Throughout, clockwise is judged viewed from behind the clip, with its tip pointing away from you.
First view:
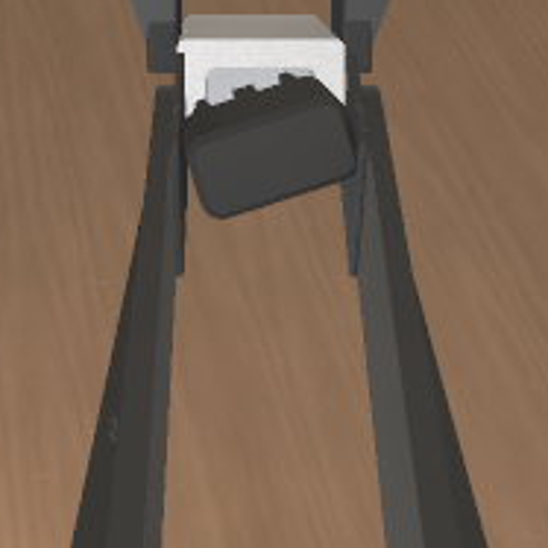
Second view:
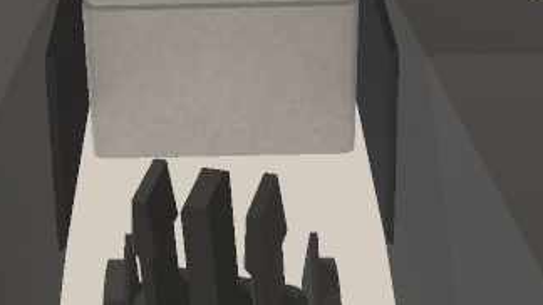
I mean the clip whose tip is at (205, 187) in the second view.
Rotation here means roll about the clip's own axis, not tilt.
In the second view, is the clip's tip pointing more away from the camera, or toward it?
Toward

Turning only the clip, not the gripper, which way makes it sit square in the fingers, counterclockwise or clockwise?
Clockwise

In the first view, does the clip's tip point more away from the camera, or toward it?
Away
